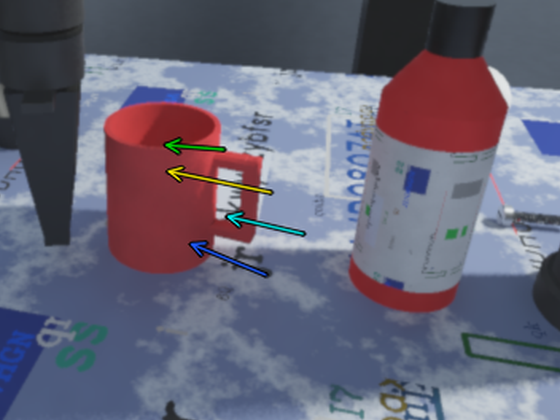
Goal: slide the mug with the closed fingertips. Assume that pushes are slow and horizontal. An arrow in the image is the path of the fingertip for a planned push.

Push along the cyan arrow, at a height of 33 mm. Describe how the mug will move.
It slides along with almost no turn.

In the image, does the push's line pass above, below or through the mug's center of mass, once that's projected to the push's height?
Through it

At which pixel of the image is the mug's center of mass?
[170, 195]

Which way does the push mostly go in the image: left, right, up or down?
left

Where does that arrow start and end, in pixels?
From [303, 233] to [228, 216]
